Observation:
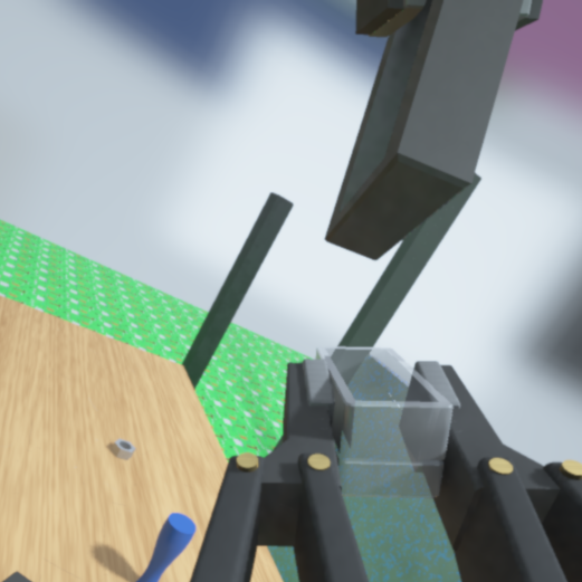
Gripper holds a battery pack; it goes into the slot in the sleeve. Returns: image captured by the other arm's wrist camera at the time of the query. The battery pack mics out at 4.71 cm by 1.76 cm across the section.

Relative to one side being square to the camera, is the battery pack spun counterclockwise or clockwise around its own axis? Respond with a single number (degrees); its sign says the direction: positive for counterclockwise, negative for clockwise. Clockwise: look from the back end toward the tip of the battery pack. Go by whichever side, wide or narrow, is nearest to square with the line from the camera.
17
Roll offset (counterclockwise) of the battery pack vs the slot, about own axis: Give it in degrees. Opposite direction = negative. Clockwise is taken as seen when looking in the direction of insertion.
6
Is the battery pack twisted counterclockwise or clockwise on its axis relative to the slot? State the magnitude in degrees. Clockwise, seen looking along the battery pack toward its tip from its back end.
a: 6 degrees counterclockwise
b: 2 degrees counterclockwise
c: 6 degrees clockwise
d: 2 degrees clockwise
a
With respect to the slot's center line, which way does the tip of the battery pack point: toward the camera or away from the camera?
toward
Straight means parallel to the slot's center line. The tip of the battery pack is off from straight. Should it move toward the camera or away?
away
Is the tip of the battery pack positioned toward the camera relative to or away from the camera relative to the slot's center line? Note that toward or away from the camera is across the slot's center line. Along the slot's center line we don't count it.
away
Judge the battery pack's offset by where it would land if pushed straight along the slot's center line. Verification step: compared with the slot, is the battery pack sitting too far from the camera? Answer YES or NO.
YES
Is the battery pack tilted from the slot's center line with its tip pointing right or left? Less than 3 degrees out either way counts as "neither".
left
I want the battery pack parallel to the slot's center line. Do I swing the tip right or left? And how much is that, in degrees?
right, 10 degrees
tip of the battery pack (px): [384, 219]
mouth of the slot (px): [373, 371]
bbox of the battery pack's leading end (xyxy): [327, 161, 463, 261]
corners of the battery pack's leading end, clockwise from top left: [398, 161], [463, 188], [375, 261], [327, 242]
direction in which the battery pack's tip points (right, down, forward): [-0.31, 0.94, -0.13]
